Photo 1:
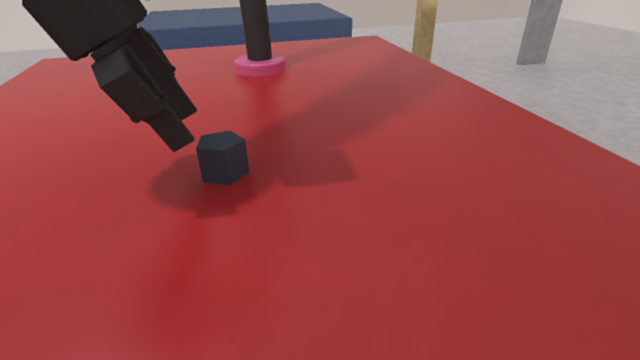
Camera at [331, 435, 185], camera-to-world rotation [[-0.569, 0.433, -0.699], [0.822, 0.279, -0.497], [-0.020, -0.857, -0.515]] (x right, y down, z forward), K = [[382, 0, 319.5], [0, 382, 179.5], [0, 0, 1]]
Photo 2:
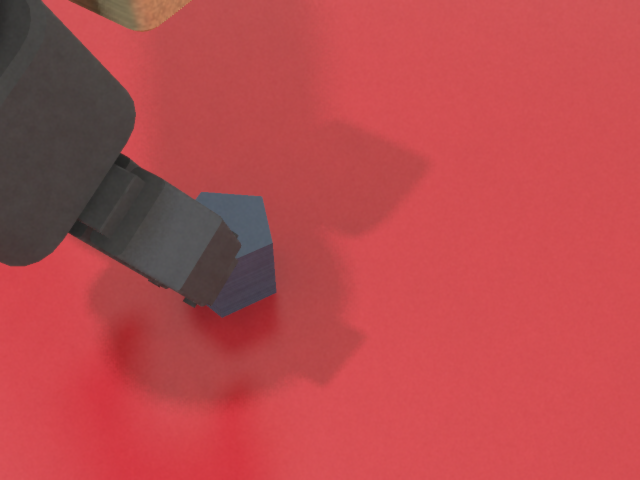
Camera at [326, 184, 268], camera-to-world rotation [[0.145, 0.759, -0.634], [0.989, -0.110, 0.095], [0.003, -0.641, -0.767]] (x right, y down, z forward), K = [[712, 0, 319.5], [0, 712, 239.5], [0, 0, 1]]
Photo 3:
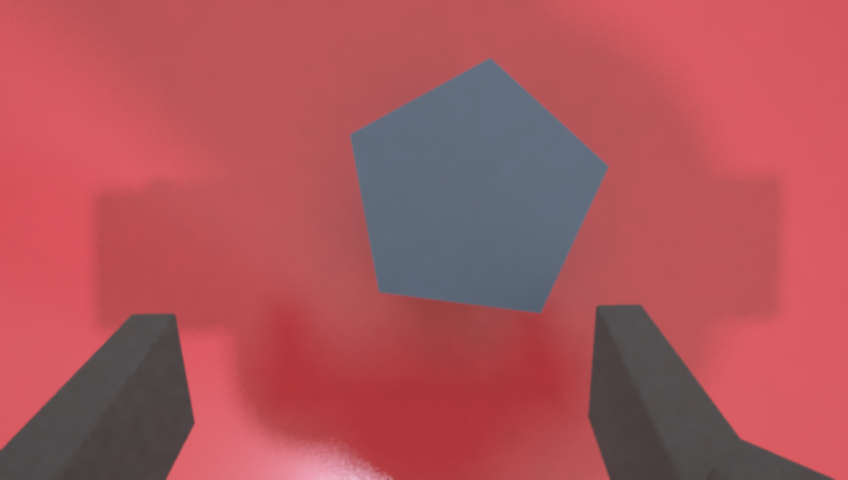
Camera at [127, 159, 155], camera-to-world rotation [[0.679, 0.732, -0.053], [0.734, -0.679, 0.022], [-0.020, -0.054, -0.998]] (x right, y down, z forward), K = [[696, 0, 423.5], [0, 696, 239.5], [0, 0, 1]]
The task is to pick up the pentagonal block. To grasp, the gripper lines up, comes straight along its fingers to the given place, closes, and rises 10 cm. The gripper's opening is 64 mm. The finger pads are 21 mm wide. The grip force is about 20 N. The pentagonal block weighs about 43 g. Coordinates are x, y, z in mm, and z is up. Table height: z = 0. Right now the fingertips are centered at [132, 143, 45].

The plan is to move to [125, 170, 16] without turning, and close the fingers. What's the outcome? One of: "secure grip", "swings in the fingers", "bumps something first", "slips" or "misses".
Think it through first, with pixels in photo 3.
Open fingertips: [311, 234] and [631, 227]
Their height above the table: 16 mm
Way in: clear.
The fingers overlap it by 25 mm from their tips.
Width at the pads: 42 mm
Once gripped, the pads press on it about 20° from head-on.
Weight: about 43 g
Center of mass: [468, 203]
The pads can hold that.
Answer: secure grip

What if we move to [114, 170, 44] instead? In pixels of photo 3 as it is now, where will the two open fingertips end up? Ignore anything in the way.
[238, 173] and [635, 164]

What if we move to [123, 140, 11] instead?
[202, 327] and [512, 322]

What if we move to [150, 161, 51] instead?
[341, 382] and [775, 374]
